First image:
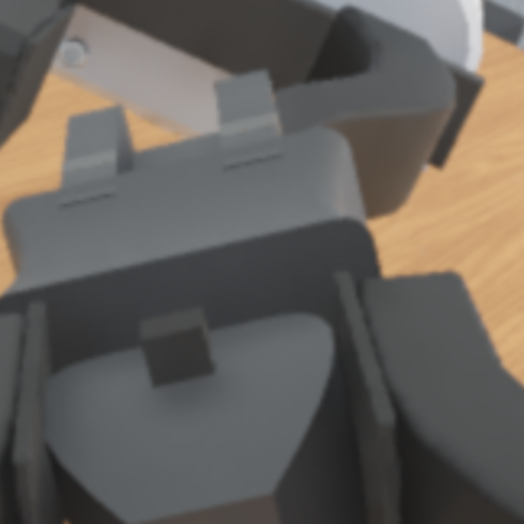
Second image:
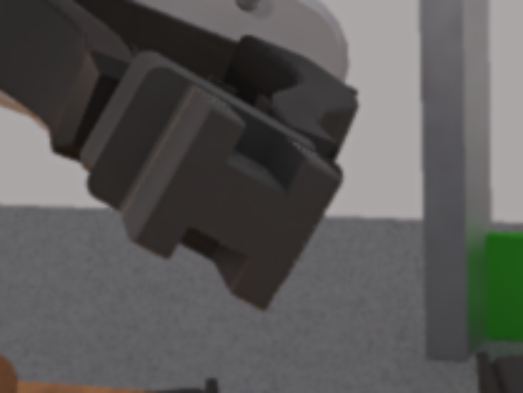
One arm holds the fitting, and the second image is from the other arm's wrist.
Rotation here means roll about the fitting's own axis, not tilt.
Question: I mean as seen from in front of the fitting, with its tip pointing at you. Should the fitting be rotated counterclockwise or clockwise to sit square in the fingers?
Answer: counterclockwise
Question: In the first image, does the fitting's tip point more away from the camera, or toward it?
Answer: away
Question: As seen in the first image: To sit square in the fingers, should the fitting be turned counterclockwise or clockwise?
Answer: clockwise
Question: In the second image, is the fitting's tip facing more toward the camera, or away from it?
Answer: toward
